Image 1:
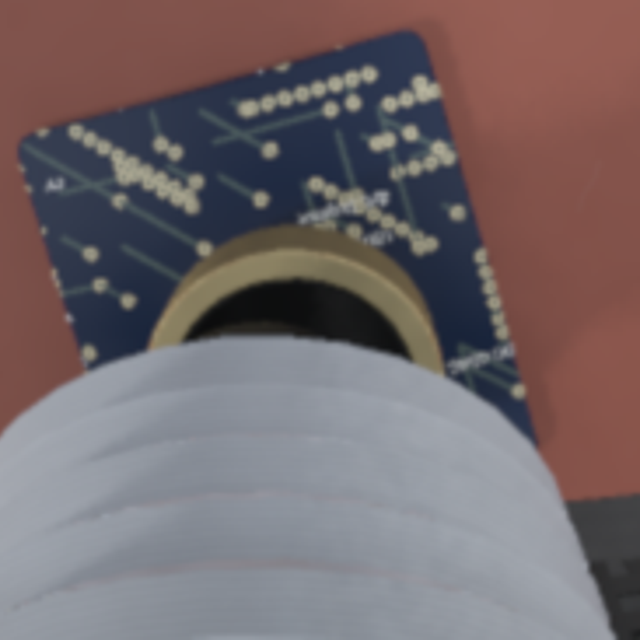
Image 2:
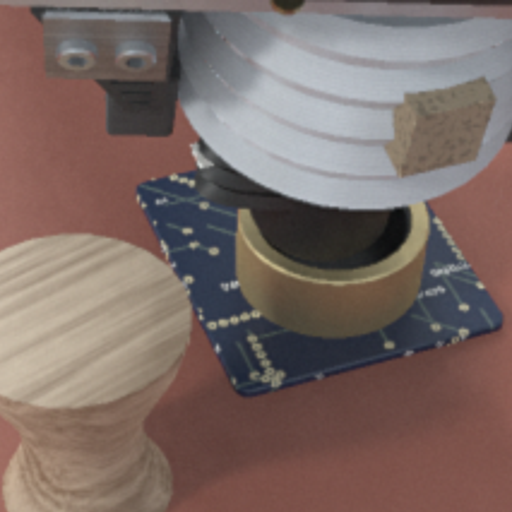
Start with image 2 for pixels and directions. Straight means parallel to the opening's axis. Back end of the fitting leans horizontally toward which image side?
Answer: Right
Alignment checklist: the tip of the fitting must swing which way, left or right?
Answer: right
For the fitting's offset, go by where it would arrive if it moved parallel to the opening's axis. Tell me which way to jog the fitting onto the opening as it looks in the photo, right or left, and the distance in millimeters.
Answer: Right, 3.2 millimeters
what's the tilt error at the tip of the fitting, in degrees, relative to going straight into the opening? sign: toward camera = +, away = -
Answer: -9°
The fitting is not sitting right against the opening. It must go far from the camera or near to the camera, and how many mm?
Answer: Far from the camera, by 2.0 mm.
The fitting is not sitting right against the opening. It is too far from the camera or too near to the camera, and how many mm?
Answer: Too near to the camera, by 2.0 mm.
